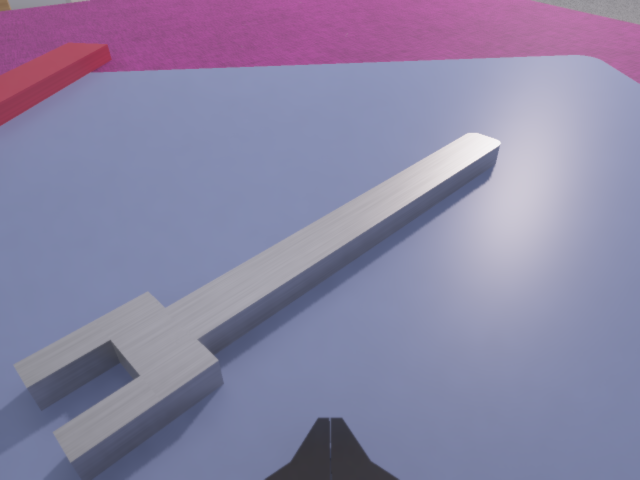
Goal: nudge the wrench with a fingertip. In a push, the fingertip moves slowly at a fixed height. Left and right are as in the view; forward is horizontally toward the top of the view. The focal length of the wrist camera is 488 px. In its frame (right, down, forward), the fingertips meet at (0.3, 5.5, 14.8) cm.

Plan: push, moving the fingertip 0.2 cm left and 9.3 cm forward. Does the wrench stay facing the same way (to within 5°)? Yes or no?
Yes

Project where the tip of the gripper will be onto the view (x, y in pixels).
(322, 237)

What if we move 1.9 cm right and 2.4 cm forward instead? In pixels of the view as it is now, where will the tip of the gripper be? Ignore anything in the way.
(384, 358)

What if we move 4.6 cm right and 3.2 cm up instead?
(504, 352)

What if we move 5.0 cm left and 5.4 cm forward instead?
(199, 300)

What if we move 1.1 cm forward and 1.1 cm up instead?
(329, 369)
